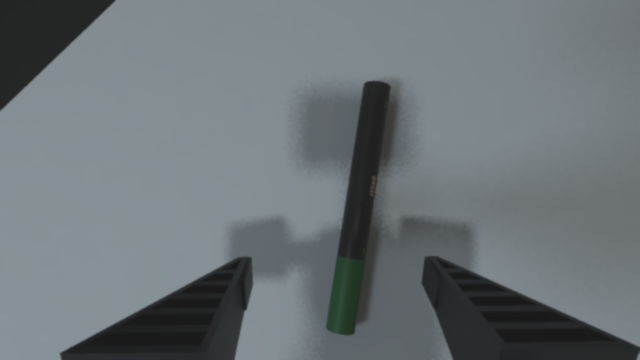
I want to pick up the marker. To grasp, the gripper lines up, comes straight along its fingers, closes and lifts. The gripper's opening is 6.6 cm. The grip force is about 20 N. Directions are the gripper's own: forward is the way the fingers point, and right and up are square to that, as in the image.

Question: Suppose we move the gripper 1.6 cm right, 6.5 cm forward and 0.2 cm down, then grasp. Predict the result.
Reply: It's held firmly, and lifts cleanly.

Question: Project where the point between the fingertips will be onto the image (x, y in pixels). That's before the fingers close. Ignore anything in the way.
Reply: (358, 206)
